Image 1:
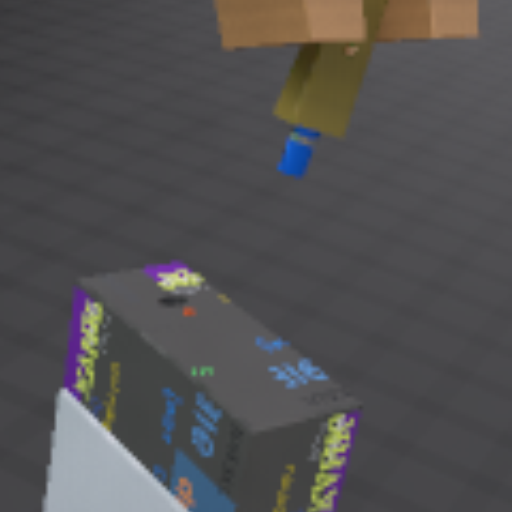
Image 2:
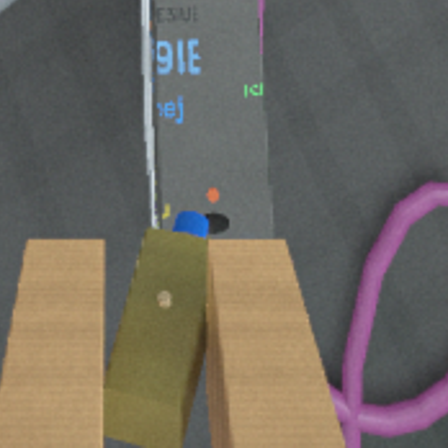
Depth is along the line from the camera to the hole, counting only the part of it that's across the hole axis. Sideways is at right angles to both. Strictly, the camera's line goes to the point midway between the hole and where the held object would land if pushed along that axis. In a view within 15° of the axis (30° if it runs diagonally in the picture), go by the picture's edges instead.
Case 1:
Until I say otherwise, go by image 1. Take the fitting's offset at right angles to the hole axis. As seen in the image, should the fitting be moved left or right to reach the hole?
Left
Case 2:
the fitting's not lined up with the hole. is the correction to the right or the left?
to the left
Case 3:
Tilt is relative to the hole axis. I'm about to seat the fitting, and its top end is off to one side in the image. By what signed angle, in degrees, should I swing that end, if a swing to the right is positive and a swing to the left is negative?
-12.1°
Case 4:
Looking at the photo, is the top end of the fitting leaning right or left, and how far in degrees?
Right, 12.1°
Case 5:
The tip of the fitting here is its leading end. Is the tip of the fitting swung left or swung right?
It's swung left.
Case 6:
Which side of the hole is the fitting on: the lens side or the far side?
the lens side
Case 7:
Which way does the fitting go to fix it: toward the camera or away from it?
Away from the camera, 8 mm.
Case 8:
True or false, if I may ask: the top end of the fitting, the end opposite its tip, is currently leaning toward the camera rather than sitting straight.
False
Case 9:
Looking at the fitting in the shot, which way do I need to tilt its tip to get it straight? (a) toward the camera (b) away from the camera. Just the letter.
b
